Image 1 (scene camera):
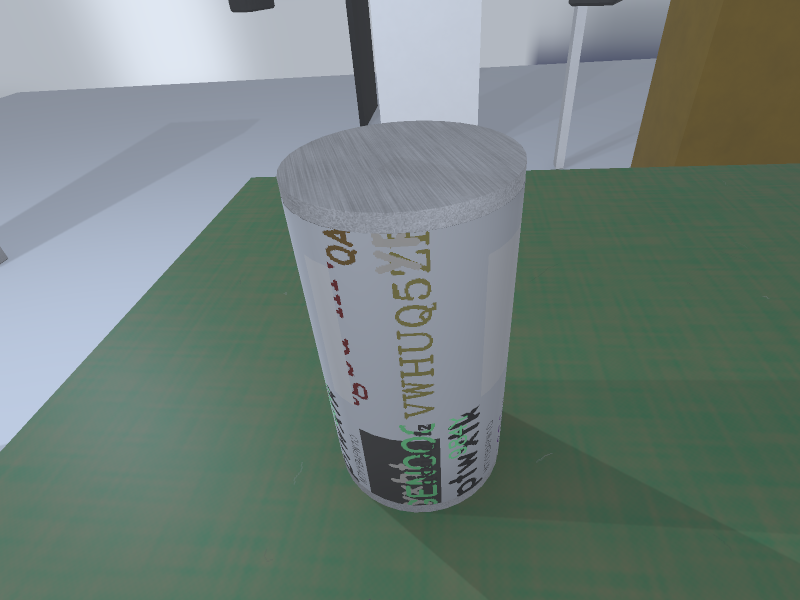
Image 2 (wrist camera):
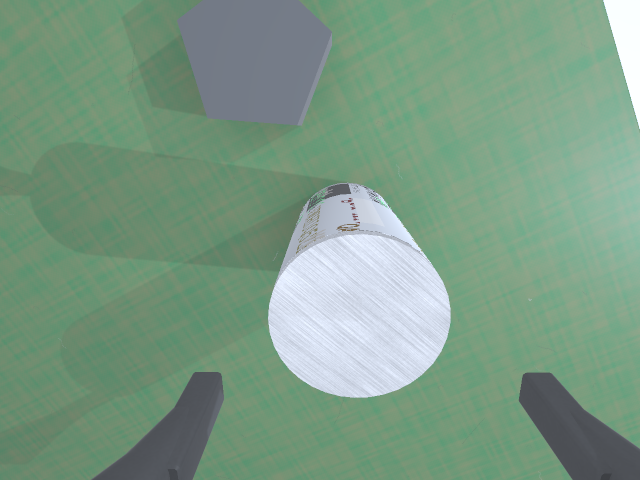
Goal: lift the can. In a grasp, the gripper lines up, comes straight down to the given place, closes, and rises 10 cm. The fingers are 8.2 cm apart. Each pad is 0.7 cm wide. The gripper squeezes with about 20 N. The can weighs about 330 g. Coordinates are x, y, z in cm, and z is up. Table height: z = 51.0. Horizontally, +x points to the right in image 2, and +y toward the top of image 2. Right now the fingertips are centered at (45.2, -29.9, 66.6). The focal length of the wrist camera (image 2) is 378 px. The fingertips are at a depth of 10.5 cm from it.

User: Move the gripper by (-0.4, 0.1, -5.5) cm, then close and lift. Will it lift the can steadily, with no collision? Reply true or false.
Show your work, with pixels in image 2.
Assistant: Open fingertips: (249, 296) and (446, 295)
Their height above the table: 10.1 cm
Way in: clear.
The fingers overlap it by 2.1 cm from their tips.
Width at the pads: 6.6 cm
Once gripped, the pads press on it head-on.
Weight: about 330 g
Center of mass: (350, 263), 0.3 cm horizontally from the middle of where it's gripped
The pads can hold that.
Answer: true
